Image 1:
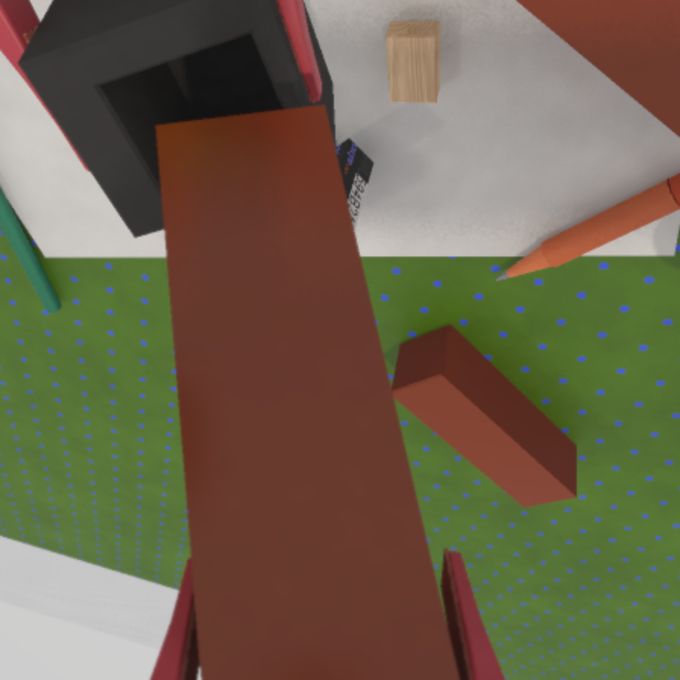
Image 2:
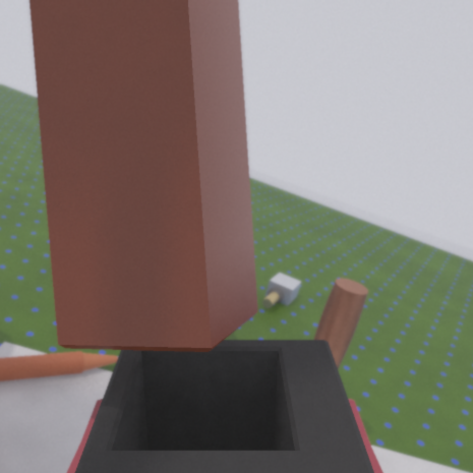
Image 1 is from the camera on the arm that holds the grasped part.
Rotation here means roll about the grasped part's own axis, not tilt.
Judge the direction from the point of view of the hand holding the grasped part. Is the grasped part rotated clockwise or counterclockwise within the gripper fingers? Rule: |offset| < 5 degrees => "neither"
neither
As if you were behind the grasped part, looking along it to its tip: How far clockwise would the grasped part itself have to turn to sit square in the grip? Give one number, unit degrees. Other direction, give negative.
-1.1
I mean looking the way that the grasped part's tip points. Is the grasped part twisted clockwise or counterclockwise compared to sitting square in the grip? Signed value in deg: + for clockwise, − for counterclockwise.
+1.1
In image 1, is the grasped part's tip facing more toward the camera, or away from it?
Away
